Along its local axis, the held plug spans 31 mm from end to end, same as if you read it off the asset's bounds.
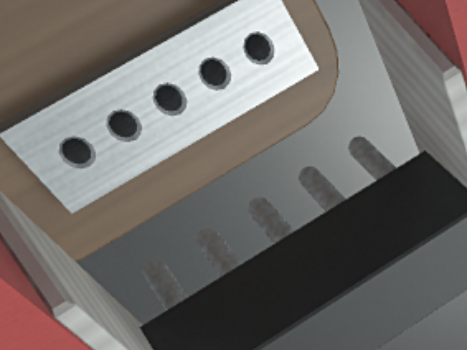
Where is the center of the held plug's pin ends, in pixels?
(260, 208)

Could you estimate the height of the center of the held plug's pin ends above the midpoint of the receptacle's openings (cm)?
3.75 cm

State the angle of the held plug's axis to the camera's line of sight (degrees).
29 deg

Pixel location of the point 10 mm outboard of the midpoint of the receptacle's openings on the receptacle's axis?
(192, 126)

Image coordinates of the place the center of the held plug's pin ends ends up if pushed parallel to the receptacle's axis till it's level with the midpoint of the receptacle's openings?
(169, 98)

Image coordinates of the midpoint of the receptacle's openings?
(170, 99)

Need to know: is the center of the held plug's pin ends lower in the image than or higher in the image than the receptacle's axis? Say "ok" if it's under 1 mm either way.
ok
